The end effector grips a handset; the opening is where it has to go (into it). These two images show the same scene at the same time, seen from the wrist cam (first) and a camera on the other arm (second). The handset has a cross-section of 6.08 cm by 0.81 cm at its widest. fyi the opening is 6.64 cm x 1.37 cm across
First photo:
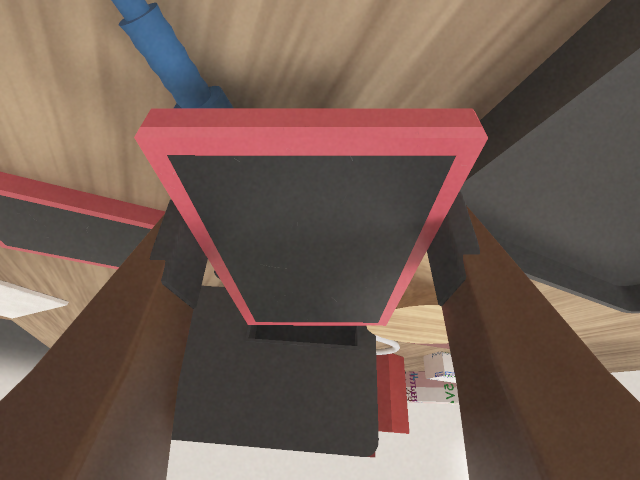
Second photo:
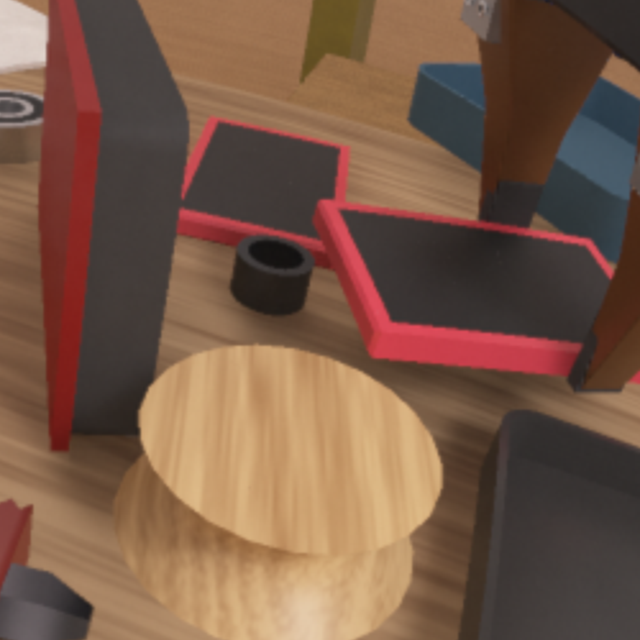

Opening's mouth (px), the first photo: (303, 330)
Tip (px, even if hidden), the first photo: (317, 317)
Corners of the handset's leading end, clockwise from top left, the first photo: (253, 311), (381, 311), (382, 323), (251, 323)
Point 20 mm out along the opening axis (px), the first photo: (301, 320)
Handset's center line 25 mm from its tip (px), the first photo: (316, 294)
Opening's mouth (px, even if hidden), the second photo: (139, 266)
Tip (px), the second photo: (341, 271)
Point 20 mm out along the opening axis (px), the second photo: (212, 269)
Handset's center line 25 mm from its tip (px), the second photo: (423, 280)
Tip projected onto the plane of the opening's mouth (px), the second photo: (147, 259)
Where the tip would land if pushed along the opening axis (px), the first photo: (318, 345)

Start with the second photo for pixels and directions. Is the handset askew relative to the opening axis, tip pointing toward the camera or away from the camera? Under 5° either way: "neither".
neither

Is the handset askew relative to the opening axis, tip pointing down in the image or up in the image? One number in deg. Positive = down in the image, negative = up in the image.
-2

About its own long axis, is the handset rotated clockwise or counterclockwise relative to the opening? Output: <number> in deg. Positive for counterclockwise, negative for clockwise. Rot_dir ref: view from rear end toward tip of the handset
4

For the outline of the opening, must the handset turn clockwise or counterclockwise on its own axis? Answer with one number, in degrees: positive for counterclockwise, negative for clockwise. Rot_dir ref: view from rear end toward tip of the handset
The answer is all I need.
-4

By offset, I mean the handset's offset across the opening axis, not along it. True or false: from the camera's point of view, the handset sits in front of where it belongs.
True

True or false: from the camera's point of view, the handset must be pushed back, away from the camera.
True

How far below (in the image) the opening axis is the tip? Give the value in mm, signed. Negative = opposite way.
-2

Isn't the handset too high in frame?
Yes

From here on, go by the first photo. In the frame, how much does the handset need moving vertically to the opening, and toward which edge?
9 mm, toward the top edge
